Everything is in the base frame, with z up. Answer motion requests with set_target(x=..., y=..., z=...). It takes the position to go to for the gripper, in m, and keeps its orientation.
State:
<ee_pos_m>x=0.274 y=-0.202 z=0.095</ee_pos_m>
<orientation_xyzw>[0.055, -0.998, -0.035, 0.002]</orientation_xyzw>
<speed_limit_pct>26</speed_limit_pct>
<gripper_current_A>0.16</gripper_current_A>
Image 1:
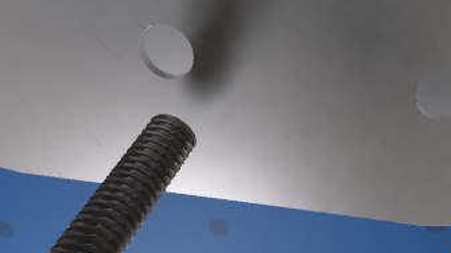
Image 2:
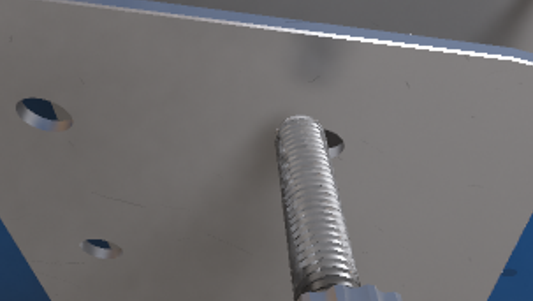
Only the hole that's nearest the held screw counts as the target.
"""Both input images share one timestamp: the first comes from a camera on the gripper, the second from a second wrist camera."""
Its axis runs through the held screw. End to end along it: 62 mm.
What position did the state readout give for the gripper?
x=0.274 y=-0.202 z=0.095
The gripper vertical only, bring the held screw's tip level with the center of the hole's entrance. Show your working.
Now at x=0.274 y=-0.202 z=0.095
Move by x=0.000 y=0.000 z=-0.008
x: 0.274 + 0.000 = 0.274
y: -0.202 + 0.000 = -0.202
z: 0.095 - 0.008 = 0.087
=> set_target(x=0.274, y=-0.202, z=0.087)
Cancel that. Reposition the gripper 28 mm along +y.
set_target(x=0.274, y=-0.174, z=0.095)
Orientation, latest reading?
[0.055, -0.998, -0.035, 0.002]
